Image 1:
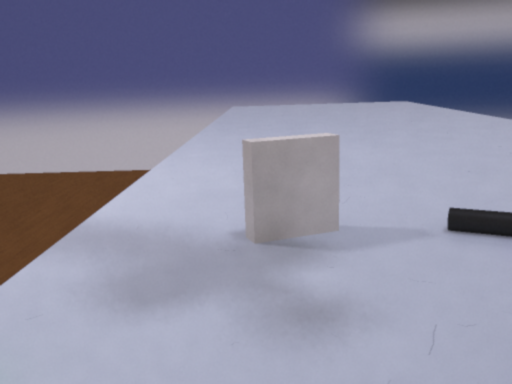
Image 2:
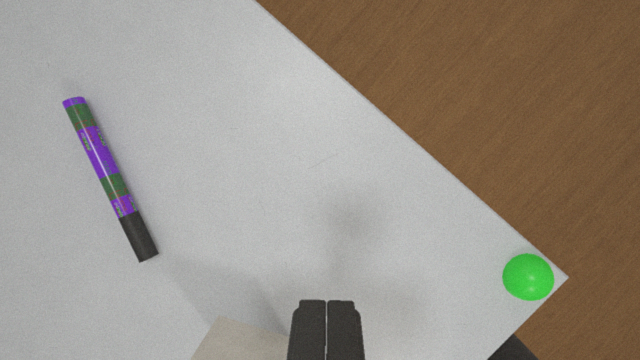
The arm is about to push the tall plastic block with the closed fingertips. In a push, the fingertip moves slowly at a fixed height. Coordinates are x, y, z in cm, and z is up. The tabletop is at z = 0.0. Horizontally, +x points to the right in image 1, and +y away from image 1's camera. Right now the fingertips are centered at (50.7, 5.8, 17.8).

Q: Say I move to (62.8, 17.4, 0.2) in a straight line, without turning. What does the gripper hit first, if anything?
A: The marker
